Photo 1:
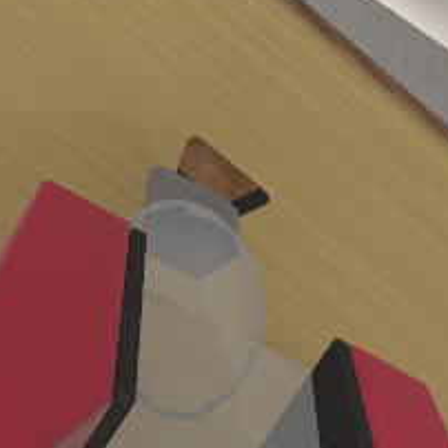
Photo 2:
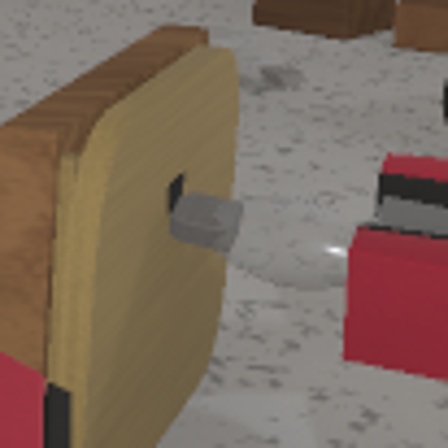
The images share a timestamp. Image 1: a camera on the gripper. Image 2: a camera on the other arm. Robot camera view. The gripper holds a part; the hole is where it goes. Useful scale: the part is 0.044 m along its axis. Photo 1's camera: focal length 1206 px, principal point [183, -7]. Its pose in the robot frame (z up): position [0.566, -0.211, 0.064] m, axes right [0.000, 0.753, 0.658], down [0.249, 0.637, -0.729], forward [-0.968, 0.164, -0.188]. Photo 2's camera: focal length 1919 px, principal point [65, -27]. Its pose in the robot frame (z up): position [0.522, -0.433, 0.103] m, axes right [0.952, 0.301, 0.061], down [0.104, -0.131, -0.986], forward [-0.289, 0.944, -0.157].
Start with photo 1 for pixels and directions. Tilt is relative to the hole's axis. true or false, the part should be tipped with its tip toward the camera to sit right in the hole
false

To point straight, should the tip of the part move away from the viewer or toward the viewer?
away

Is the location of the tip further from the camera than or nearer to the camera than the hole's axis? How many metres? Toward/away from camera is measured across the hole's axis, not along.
further, 0.0009 m

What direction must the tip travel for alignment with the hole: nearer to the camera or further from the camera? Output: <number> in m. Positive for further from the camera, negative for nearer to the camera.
-0.0009

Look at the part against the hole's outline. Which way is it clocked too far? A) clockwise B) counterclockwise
B

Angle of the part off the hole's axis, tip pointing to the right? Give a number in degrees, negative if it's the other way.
2

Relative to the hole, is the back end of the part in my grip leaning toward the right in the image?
No

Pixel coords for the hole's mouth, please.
[216, 184]

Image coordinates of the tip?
[184, 196]

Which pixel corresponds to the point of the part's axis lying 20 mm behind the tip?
[178, 323]

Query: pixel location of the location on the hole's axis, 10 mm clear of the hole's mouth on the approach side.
[219, 232]

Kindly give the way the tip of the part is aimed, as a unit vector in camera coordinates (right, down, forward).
[0.02, -0.33, 0.94]

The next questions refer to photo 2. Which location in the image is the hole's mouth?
[175, 194]

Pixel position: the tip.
[173, 216]

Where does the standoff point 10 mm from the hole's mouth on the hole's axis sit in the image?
[245, 204]

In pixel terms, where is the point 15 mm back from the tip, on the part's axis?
[279, 239]

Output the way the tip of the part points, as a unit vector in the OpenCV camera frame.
[-0.95, -0.18, 0.24]

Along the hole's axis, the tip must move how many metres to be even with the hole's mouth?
0.0003 m

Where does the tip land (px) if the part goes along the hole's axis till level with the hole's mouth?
[171, 216]

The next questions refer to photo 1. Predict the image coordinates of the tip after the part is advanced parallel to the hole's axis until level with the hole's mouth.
[184, 194]

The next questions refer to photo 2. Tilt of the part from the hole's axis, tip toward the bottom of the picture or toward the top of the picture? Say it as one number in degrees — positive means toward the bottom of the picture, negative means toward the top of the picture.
-4

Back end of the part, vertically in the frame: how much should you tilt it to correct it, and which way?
4°, up
